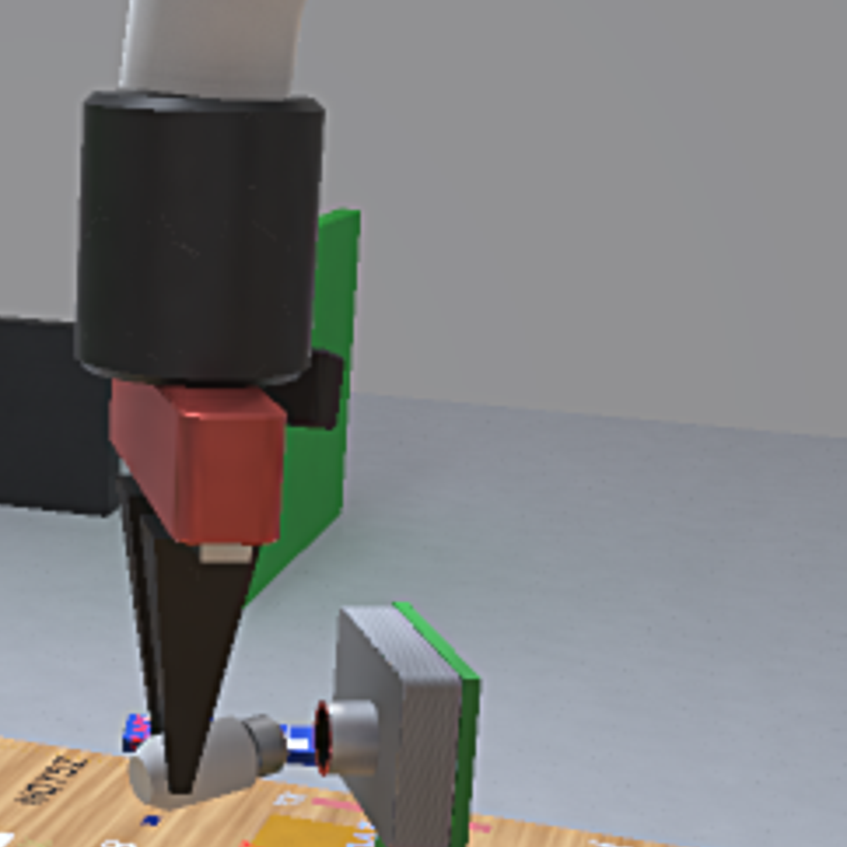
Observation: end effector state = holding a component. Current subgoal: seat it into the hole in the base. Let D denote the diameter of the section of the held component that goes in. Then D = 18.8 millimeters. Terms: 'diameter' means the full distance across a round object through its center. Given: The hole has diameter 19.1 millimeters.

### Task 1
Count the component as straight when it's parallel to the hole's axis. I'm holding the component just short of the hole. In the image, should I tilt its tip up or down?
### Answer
Down
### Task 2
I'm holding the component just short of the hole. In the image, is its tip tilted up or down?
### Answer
Up
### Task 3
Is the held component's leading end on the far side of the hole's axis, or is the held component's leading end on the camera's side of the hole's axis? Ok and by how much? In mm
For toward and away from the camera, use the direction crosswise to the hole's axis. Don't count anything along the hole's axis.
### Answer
Hard to tell from this view: probably between 1.0 mm to the camera's side and 18.0 mm to the far side. I'd look again from closer, or from another side.
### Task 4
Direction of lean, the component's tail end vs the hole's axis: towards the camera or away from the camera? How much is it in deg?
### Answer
16 deg towards
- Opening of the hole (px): (322, 738)
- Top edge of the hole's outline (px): (321, 707)
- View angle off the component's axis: 62 deg
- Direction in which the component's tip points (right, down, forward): [0.90, -0.19, 0.39]
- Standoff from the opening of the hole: 13.2 mm
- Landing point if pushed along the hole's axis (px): (318, 741)
